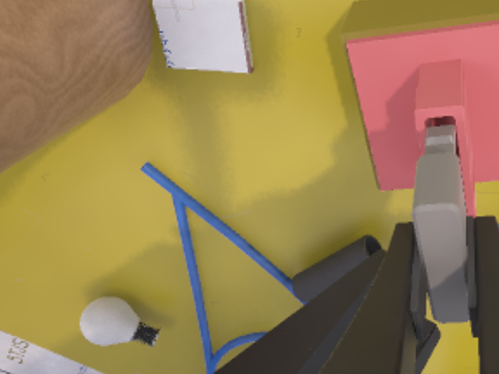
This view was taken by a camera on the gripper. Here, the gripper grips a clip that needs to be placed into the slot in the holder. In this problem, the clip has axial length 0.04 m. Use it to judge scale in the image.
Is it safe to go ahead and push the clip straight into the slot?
Yes. It's lined up and straight, so guide it straight in.
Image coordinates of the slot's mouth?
(447, 170)
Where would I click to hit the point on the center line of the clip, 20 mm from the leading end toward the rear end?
(446, 216)
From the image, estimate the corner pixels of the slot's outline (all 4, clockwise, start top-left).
(423, 118), (454, 115), (467, 216), (440, 218)
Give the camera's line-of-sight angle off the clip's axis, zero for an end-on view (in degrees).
36
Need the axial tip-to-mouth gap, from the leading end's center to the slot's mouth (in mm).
1.1
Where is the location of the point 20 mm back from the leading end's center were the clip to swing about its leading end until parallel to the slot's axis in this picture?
(446, 216)
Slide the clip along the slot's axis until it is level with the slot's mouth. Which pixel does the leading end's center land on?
(447, 170)
